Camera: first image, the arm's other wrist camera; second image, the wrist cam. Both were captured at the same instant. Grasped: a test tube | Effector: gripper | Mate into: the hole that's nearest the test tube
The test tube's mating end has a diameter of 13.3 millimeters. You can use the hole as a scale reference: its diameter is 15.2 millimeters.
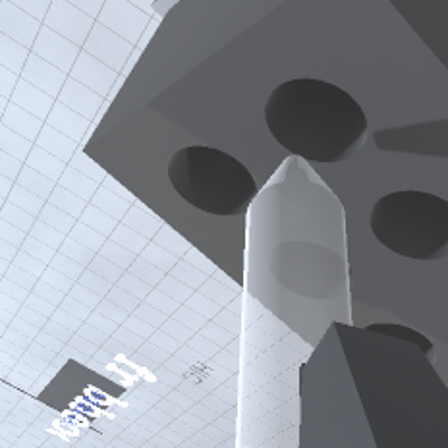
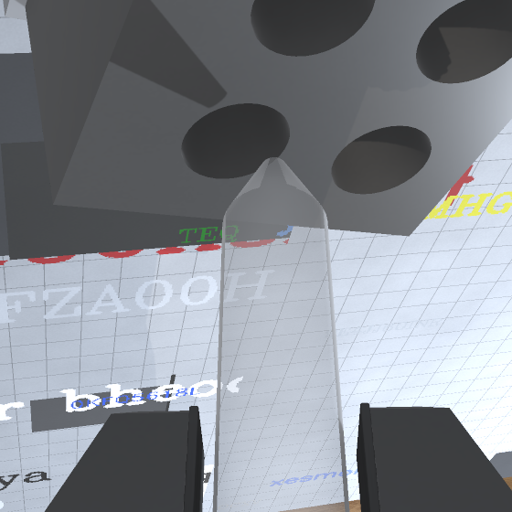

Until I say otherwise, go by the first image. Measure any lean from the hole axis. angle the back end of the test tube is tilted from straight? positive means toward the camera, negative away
+11°
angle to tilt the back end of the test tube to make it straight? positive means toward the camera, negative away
-11°
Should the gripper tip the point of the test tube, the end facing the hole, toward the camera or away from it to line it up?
Toward the camera
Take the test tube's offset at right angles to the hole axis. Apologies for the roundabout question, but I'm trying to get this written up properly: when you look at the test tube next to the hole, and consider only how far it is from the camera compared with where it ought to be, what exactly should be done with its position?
Move it closer to the camera
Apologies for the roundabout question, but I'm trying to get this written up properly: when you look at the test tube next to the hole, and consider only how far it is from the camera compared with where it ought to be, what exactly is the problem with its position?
It's too far from the camera
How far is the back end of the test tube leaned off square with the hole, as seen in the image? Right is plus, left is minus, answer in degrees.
14°
